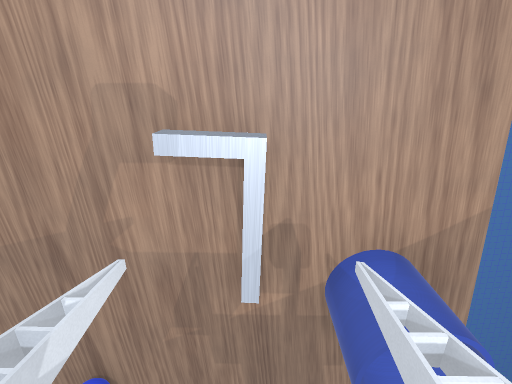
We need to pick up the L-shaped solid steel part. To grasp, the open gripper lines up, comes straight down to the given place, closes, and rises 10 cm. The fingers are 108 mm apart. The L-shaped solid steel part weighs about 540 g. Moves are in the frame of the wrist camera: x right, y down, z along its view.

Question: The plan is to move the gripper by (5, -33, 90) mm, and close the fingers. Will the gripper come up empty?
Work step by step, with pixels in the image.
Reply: Open fingertips: (185, 192) and (320, 193)
Their height above the table: 8 mm
Way in: clear.
The fingers overlap it by 14 mm from their tips.
Width at the pads: 15 mm
Once gripped, the pads press on it head-on.
Weight: about 540 g
Center of mass: (238, 200), 14 mm horizontally from the middle of where it's gripped
The pads can hold that.
Answer: No.
